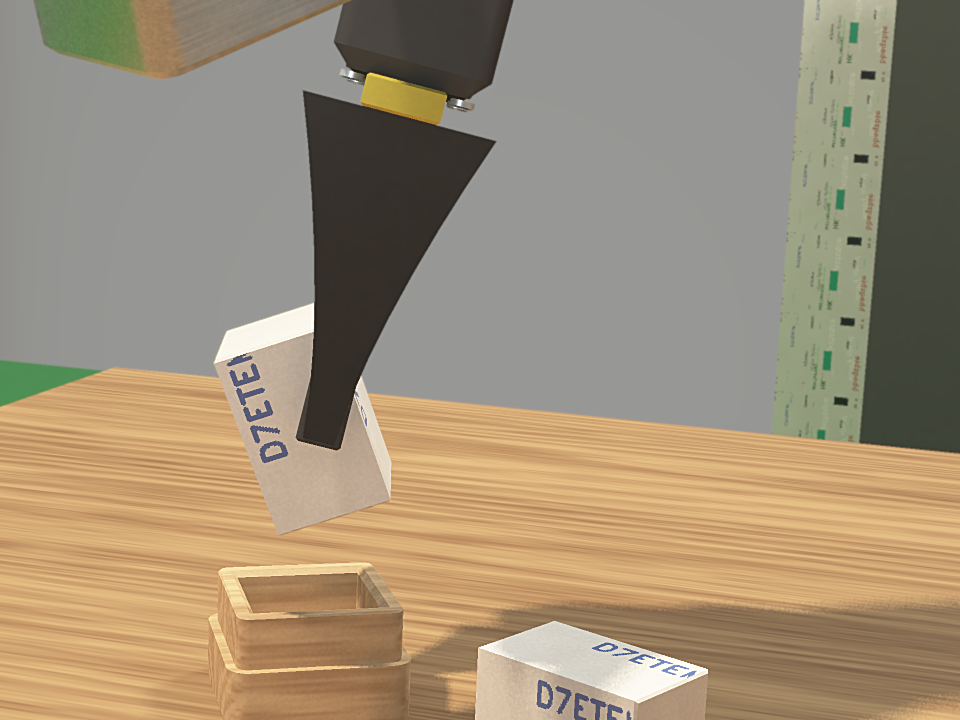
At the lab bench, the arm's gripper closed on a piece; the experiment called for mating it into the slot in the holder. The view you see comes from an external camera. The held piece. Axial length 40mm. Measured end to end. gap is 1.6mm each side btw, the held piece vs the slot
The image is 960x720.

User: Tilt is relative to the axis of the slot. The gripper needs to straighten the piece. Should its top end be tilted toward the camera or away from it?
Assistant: away
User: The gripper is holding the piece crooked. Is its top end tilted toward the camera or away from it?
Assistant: toward
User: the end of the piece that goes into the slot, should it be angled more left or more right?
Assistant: left
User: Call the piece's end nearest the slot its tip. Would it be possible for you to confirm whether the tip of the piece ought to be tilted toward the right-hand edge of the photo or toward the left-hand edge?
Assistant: It ought to be tilted toward the left-hand edge.
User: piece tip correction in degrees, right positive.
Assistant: -20
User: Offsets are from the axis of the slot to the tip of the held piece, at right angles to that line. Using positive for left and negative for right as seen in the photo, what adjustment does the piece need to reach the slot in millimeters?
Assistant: +5.7 mm
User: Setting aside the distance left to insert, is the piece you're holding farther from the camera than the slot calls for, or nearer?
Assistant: Nearer
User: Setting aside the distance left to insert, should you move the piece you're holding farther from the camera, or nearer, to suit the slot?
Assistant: Farther
